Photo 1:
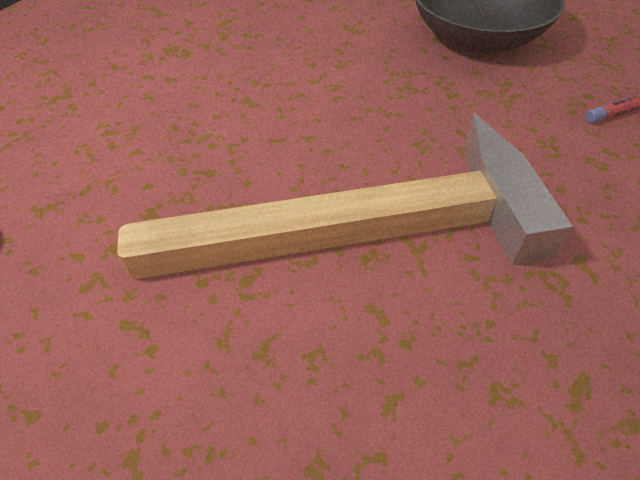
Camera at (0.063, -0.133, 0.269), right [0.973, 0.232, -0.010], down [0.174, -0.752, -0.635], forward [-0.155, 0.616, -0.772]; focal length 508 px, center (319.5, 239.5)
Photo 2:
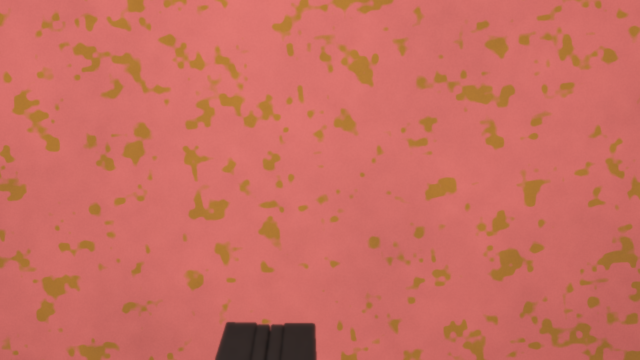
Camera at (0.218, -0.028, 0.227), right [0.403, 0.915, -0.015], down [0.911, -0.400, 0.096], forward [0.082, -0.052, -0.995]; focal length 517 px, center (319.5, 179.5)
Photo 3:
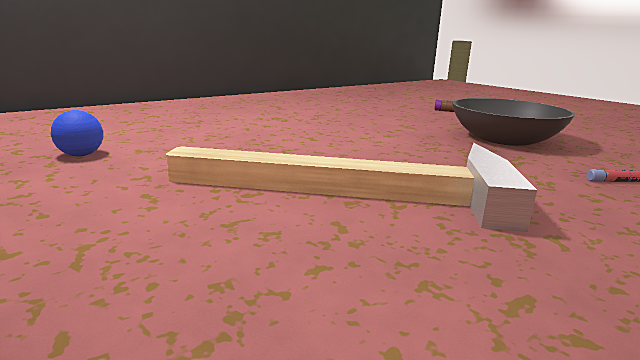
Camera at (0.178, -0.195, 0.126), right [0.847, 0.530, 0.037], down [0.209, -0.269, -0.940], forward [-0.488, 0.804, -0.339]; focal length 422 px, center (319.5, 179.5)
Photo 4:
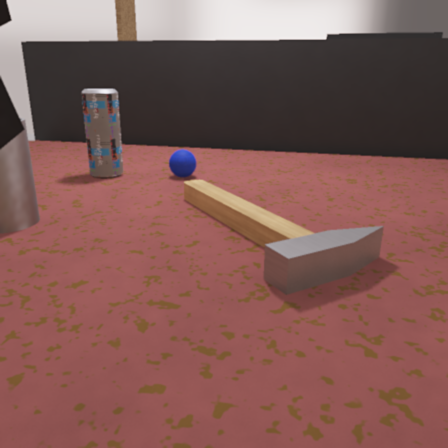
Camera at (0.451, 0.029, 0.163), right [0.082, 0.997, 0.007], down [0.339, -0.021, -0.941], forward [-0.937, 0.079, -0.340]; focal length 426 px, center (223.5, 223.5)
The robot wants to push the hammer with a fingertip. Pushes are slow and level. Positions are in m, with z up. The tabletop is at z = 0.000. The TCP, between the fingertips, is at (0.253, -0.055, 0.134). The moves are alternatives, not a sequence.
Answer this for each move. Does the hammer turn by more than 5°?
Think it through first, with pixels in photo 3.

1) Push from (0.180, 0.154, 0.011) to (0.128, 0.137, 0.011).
Center of mass: (468, 183)
Path: (560, 199) to (485, 190)
The line of the push goes through the center of mass.
That leaves almost no lever to turn it.
Answer: No.

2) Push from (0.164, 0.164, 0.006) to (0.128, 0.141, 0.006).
Center of mass: (468, 183)
Path: (537, 196) to (485, 194)
The line of the push goes through the center of mass.
That leaves almost no lever to turn it.
Answer: No.

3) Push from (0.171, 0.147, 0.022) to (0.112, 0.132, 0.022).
Center of mass: (468, 183)
Path: (549, 185) to (465, 174)
The line of the push goes through the center of mass.
That leaves almost no lever to turn it.
Answer: No.

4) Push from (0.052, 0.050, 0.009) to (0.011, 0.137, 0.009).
Center of mass: (468, 183)
Path: (346, 204) to (353, 164)
Looking along the push, its line passes 0.093 m left of the center of mass.
Pushing on the left turns it clockwise.
Answer: Yes.

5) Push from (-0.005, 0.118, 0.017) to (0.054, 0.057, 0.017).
Center of mass: (468, 183)
Path: (327, 156) to (353, 191)
Looking along the push, its line passes 0.098 m right of the center of mass.
Pushing on the right turns it counterclockwise.
Answer: Yes.

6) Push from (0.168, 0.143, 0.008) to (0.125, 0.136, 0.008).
Center of mass: (468, 183)
Path: (541, 203) to (479, 192)
Looking along the push, its line passes 0.002 m right of the center of mass.
That leaves almost no lever to turn it.
Answer: No.
